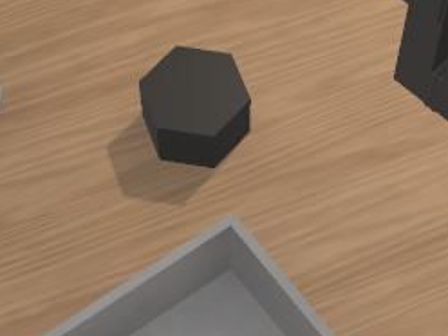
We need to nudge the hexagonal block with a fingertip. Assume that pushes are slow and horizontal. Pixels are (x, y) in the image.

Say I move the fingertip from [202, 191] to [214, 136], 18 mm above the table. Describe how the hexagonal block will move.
It slides, and turns counterclockwise by about 10° (seen from above).
